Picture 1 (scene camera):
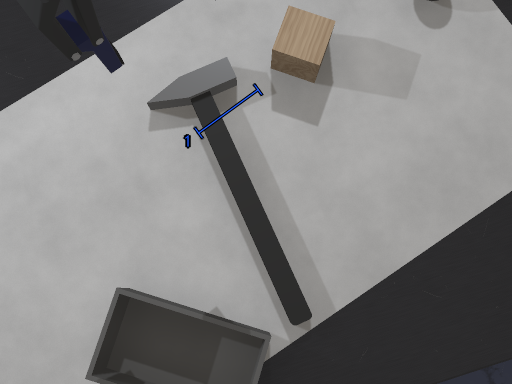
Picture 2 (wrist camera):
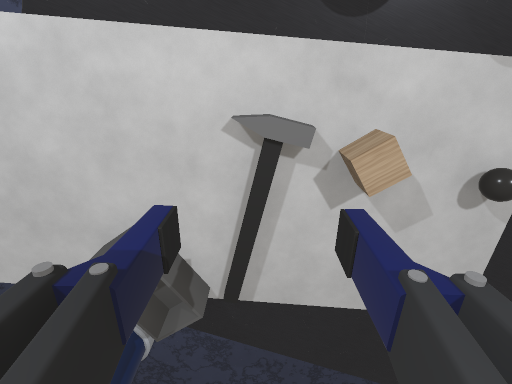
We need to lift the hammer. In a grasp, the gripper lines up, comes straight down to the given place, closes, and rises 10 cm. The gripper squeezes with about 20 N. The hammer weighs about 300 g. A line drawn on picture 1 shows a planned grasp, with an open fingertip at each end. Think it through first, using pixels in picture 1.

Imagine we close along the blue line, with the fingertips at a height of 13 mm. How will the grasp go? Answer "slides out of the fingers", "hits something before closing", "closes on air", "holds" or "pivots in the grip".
Open fingertips: (198, 132) and (258, 89)
Way in: clear.
The fingers overlap it by 4 mm from their tips.
Width at the pads: 20 mm
Once gripped, the pads press on it head-on.
Weight: about 300 g
Center of mass: (206, 102), 21 mm horizontally from the middle of where it's gripped
The pads can hold that.
Answer: holds
